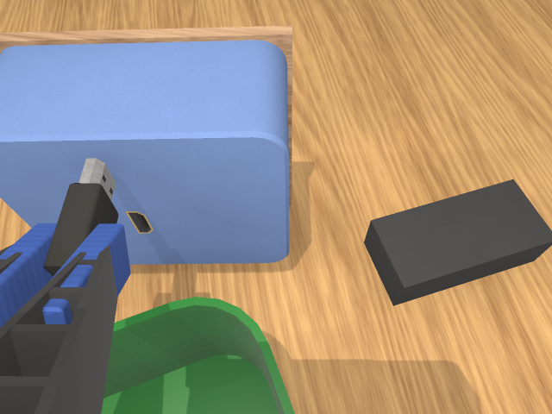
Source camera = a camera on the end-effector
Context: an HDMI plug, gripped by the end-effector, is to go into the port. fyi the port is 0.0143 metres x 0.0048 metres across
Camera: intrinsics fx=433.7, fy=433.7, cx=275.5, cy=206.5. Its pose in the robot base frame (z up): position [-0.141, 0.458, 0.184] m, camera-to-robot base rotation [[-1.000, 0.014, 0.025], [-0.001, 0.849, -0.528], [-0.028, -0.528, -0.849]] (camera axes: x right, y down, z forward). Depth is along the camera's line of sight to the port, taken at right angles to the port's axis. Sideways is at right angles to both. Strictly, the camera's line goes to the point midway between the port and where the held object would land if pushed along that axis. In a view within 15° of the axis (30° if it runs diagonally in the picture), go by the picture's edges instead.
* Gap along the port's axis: 2 mm
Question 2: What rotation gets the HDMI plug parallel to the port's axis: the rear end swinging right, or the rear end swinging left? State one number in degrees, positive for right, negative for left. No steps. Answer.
1
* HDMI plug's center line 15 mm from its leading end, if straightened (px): (91, 217)
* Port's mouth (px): (140, 222)
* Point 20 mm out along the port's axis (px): (130, 275)
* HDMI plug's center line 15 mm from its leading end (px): (90, 217)
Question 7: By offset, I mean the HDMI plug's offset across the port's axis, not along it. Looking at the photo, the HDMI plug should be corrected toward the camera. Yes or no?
No
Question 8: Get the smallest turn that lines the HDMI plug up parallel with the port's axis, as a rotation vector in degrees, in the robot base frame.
[0, 0, 1]
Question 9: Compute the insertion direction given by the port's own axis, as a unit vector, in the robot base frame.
[0.00, -1.00, 0.00]
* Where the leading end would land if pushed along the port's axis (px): (104, 166)
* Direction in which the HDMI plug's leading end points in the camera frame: [0.02, -0.85, 0.52]
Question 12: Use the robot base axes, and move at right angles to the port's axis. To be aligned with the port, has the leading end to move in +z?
No
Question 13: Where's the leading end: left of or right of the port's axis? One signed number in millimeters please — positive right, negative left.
-14
